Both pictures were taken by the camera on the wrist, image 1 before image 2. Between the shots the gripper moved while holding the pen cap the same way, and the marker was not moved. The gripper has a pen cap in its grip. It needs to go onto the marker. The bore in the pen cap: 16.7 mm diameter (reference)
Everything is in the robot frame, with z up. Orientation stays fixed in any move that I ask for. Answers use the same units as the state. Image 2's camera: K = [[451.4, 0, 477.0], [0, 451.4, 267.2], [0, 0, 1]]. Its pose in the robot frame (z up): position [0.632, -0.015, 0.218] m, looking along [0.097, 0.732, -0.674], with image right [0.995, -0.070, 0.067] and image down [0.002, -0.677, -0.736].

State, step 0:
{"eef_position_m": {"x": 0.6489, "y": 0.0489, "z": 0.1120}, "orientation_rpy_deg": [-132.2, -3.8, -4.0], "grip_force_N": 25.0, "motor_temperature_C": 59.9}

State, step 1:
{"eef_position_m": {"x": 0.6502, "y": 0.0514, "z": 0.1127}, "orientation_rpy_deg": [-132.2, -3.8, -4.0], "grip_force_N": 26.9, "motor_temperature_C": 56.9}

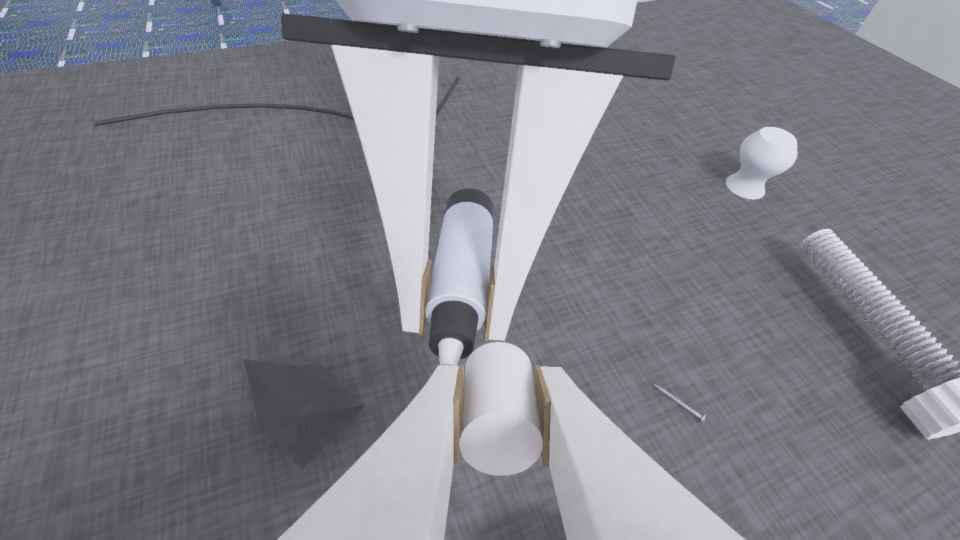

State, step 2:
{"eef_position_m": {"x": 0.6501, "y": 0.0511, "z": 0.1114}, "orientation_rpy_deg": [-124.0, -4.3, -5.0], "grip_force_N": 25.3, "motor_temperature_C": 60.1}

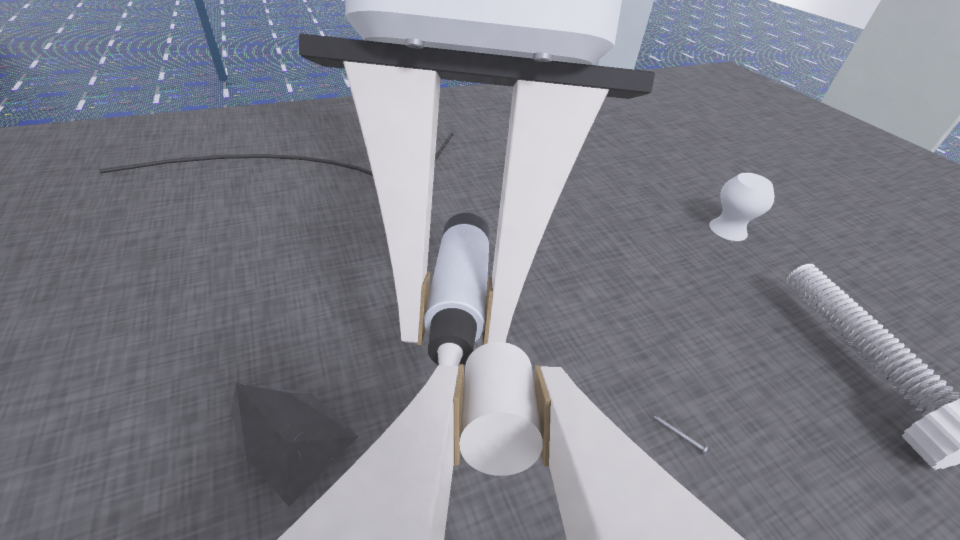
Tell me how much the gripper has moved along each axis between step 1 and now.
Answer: {"x": -0.0001, "y": -0.0003, "z": -0.0013}
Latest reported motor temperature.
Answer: 60.1 C
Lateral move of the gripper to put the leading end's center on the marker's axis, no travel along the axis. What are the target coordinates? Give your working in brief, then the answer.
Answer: Now at {"x": 0.6501, "y": 0.0511, "z": 0.1114}
Move by {"x": -0.0148, "y": 0.0010, "z": -0.0063}
x: 0.6501 - 0.0148 = 0.6353
y: 0.0511 + 0.0010 = 0.0521
z: 0.1114 - 0.0063 = 0.1051
Answer: {"x": 0.6353, "y": 0.0521, "z": 0.1051}
